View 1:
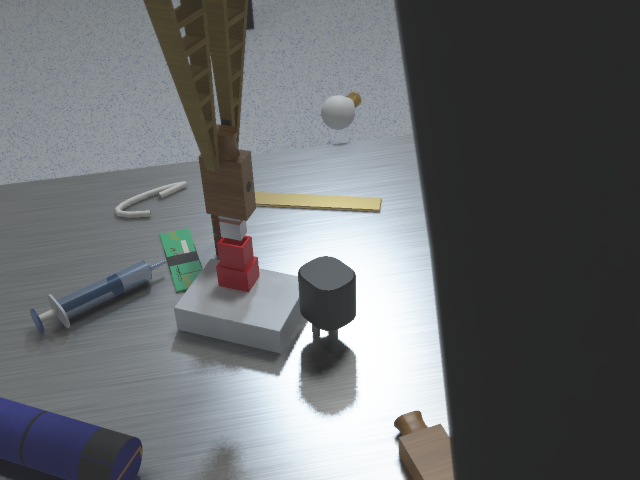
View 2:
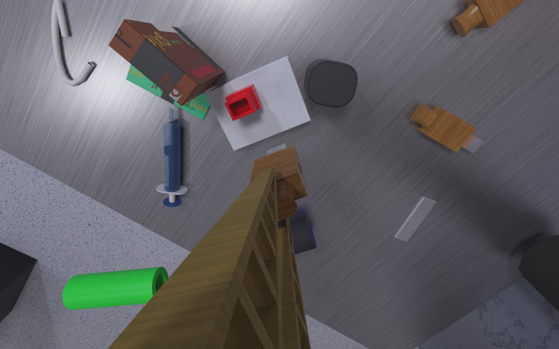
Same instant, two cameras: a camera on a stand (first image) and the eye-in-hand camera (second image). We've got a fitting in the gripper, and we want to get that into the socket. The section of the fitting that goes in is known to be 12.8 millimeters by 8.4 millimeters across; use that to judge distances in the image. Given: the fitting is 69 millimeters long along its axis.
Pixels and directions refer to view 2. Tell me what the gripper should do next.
Shift the fitting 33.0 mm left and 13.8 mm towards the camera. Then guide it straight in.
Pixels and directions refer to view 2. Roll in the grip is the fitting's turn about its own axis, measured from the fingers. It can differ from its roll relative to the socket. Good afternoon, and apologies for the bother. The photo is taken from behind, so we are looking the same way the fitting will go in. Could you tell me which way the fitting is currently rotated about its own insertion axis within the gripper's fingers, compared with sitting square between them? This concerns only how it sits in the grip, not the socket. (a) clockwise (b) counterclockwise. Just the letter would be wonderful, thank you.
b
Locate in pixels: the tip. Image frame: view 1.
(234,234)
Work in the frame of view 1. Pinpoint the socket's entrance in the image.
(234,239)
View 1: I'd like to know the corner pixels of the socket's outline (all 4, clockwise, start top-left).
(227,233), (247,237), (241,245), (221,242)
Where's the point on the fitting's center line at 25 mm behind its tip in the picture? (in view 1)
(230,199)
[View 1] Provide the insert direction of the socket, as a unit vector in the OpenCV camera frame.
[0.03, 0.80, 0.59]
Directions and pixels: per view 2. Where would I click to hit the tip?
(278,152)
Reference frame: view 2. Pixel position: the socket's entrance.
(239,107)
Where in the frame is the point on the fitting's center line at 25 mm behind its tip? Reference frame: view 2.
(278,167)
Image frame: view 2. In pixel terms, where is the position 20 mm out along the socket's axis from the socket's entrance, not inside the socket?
(235,114)
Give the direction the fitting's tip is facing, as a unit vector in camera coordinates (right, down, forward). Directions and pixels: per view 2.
[0.00, -0.43, 0.90]
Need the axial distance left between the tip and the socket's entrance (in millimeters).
29.5
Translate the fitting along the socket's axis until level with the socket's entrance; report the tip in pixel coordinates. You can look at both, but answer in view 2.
(278,138)
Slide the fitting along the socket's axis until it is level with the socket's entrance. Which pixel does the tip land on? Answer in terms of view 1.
(238,274)
